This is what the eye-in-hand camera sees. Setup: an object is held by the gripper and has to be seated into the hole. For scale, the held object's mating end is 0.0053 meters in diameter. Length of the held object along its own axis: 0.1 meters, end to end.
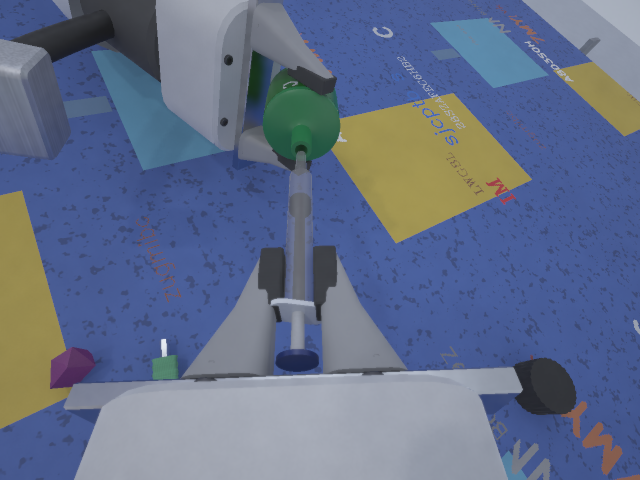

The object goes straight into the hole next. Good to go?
Yes. It's lined up and straight, so guide it straight in.

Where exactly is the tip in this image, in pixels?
[301, 154]

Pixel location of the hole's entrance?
[301, 150]

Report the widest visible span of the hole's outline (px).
13

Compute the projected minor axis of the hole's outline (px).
11

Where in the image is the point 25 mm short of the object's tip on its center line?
[300, 188]

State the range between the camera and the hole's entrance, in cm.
16.6 cm

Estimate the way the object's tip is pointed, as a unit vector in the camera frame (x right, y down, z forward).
[-0.03, -0.74, 0.68]

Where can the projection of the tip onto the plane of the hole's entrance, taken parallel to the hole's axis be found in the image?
[301, 150]

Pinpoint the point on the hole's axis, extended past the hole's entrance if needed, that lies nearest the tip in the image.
[301, 154]
